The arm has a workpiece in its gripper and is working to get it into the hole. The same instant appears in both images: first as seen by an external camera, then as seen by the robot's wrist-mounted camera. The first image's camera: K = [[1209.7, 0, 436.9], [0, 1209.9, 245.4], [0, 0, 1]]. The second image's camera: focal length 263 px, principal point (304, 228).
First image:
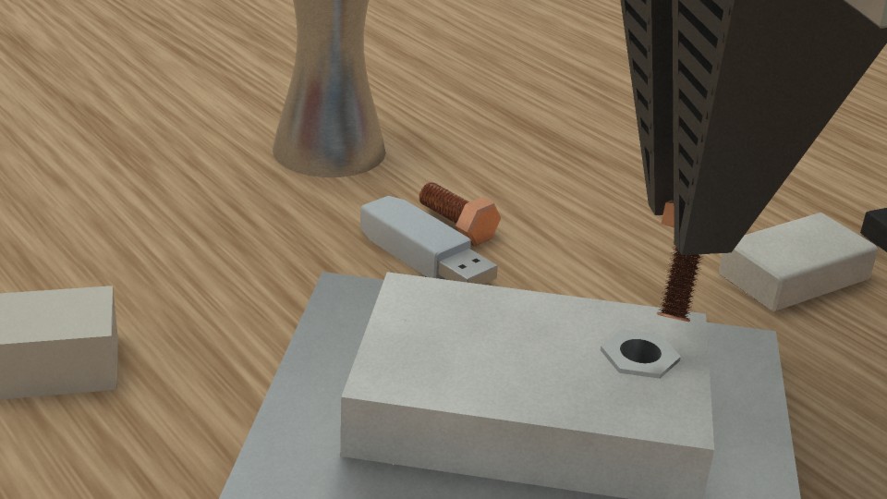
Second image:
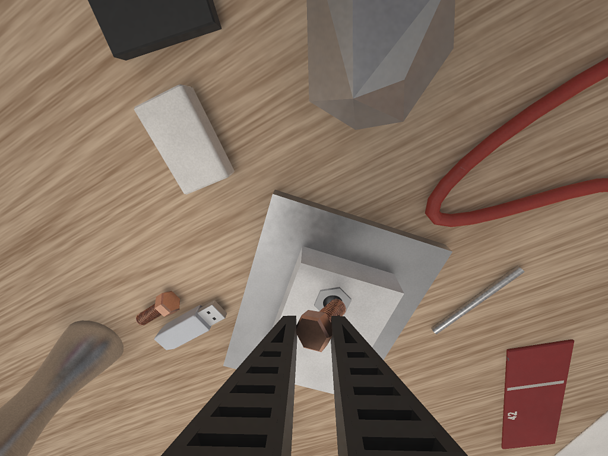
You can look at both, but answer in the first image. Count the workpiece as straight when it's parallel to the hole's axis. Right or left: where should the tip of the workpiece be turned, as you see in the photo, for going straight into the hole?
right

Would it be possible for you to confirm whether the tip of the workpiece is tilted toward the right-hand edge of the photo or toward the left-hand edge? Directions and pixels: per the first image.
It is tilted toward the left-hand edge.

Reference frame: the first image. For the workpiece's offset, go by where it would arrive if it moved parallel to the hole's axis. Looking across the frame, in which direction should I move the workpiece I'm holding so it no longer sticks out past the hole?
To the left.

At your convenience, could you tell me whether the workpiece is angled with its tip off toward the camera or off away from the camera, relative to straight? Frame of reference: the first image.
Toward
